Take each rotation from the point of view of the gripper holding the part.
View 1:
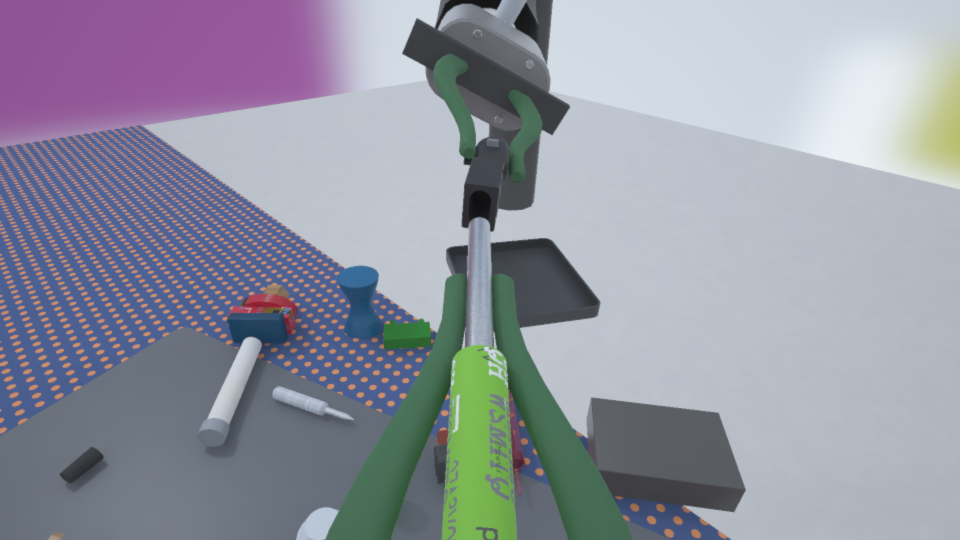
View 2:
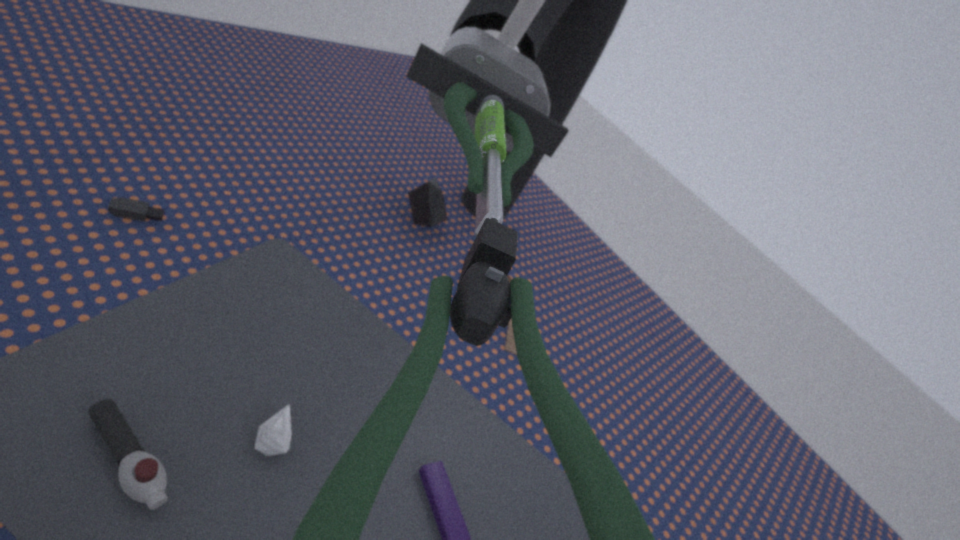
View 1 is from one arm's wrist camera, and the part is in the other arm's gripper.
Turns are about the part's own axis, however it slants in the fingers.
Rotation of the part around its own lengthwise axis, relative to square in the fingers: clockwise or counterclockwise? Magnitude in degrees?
23° clockwise
